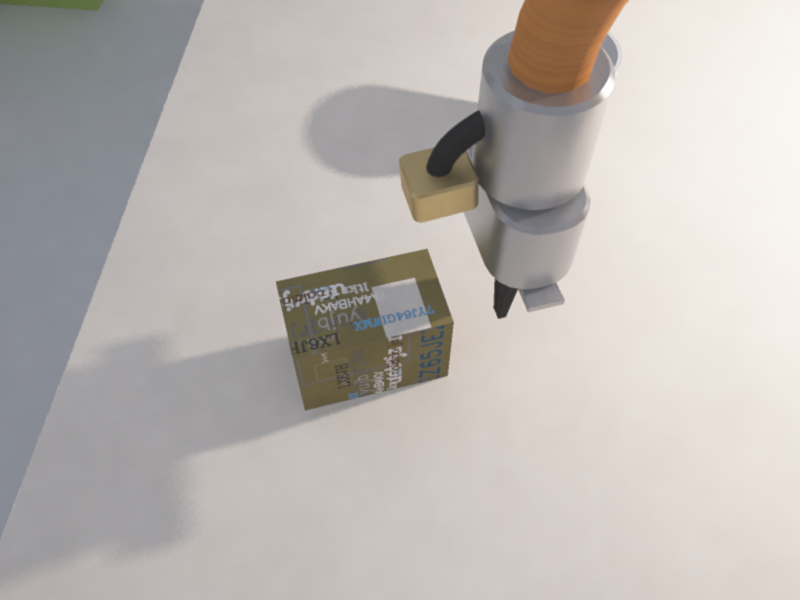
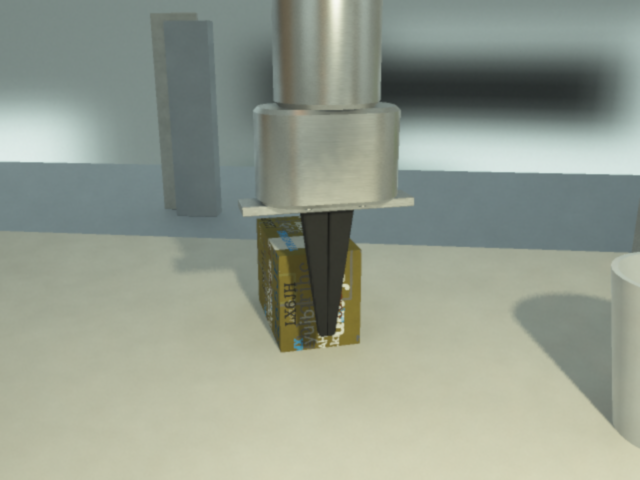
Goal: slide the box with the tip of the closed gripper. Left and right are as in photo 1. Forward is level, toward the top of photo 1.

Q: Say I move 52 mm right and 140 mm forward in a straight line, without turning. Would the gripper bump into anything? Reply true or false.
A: false
